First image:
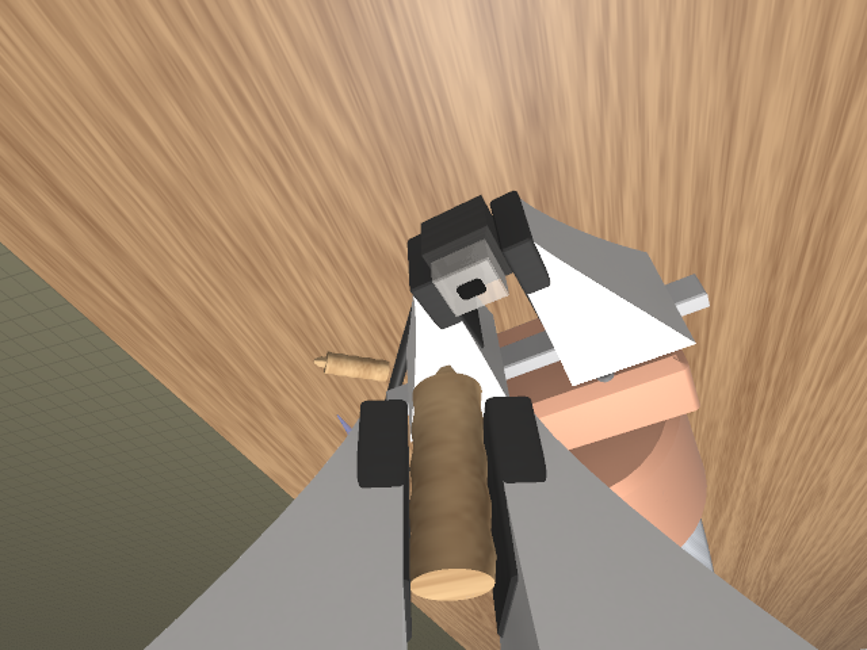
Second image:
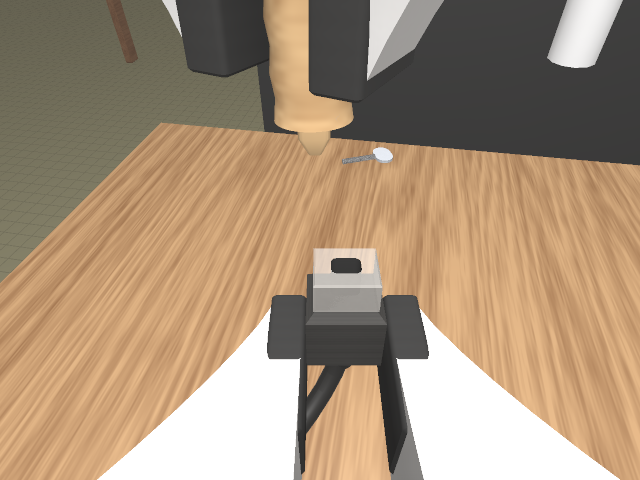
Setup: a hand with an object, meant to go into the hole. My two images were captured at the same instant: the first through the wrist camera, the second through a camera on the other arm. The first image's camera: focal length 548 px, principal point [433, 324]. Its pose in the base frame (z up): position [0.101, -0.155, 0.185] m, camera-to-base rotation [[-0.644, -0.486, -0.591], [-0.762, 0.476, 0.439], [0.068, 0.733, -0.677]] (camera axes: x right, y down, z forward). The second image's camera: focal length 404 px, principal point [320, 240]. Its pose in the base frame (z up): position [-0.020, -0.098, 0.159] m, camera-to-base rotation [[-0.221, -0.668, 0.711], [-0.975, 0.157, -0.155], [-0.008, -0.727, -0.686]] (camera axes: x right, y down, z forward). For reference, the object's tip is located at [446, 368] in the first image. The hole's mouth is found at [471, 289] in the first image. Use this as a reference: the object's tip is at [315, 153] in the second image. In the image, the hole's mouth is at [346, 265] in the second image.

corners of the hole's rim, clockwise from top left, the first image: [454, 287], [479, 276], [488, 291], [463, 301]
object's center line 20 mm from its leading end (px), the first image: [448, 464]
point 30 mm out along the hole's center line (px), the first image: [486, 399]
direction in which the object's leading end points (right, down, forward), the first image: [0.00, -0.69, 0.73]
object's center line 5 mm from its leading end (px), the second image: [314, 124]
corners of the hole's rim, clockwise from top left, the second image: [330, 258], [360, 258], [362, 273], [331, 273]
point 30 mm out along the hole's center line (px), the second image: [354, 114]
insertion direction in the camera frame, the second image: [0.00, 0.79, 0.62]
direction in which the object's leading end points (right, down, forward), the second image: [0.03, 0.79, 0.62]
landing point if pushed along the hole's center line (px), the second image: [316, 256]
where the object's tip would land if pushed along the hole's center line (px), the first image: [440, 291]

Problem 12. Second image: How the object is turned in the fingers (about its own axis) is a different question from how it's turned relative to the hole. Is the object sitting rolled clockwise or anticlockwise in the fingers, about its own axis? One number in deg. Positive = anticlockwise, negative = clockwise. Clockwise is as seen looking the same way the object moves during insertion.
26

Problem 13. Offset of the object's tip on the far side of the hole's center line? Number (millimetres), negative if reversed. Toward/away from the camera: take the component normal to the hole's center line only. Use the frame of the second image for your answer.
2.5

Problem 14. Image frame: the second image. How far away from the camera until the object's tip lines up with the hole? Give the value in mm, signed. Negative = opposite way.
-2.5

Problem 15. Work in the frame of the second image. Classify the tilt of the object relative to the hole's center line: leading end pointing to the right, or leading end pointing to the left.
right

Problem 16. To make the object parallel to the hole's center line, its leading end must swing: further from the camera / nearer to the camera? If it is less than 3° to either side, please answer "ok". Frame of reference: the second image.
ok

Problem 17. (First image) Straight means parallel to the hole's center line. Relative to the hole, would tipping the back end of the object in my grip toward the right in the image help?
Yes

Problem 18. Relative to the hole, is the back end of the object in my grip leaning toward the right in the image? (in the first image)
No
